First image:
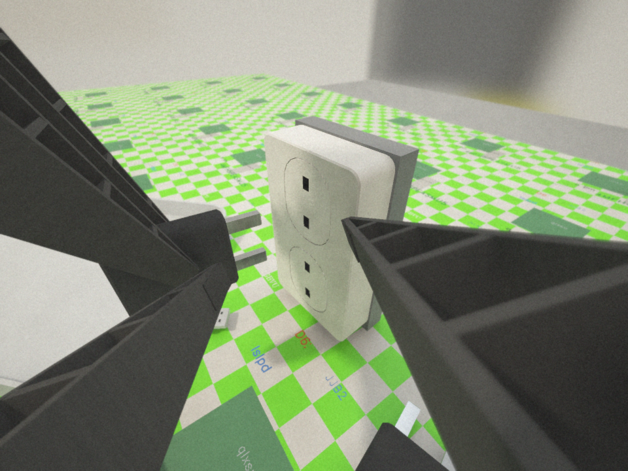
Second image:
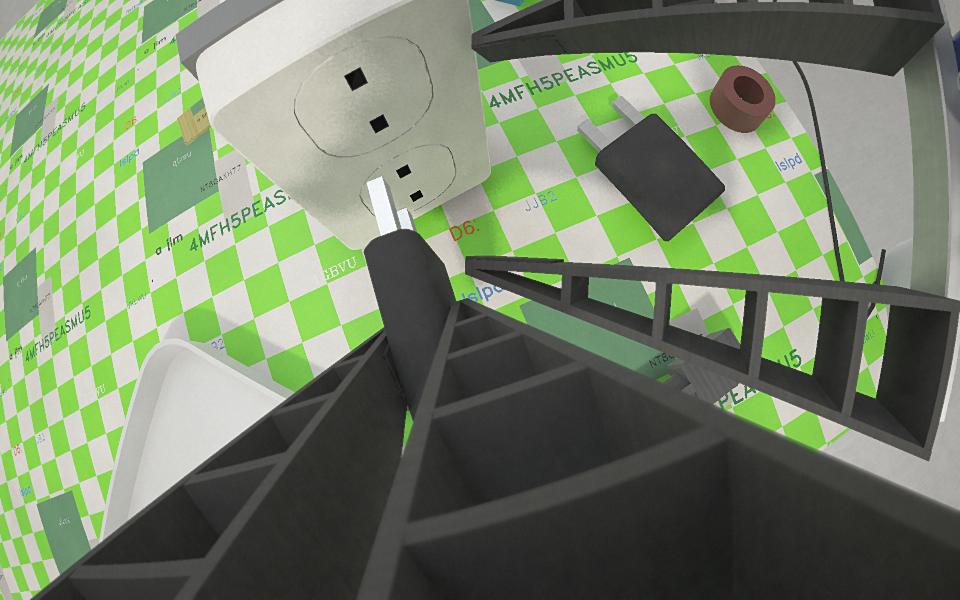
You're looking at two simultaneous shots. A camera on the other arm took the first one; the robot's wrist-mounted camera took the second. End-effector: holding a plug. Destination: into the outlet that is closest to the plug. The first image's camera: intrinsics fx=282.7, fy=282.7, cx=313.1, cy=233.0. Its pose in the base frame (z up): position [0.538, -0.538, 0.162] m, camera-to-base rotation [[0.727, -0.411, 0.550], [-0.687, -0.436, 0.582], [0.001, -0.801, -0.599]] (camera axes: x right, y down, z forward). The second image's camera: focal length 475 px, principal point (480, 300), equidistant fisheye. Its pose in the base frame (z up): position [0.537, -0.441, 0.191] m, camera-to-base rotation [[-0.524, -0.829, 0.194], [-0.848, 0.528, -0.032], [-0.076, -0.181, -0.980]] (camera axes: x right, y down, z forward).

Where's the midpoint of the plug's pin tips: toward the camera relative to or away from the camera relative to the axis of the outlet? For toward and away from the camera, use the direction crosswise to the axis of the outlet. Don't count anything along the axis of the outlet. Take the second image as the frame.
Away
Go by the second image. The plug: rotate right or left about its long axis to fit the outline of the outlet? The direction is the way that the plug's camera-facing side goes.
Right
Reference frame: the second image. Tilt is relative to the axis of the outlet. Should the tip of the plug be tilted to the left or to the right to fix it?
The tip should be tilted to the left.
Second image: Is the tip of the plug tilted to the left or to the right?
The tip is tilted to the right.
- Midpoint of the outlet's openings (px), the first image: (306, 204)
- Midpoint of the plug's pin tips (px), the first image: (262, 236)
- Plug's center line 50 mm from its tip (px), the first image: (153, 271)
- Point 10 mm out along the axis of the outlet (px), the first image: (289, 210)
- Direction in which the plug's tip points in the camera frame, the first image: [0.87, -0.30, 0.40]
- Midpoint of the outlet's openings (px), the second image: (368, 103)
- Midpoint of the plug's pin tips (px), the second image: (391, 198)
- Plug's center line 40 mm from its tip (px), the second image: (433, 340)
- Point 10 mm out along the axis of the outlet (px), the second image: (383, 129)
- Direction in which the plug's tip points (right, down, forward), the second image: [-0.31, -0.93, 0.20]
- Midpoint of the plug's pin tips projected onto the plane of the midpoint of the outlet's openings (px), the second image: (359, 139)
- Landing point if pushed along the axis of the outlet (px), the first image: (298, 219)
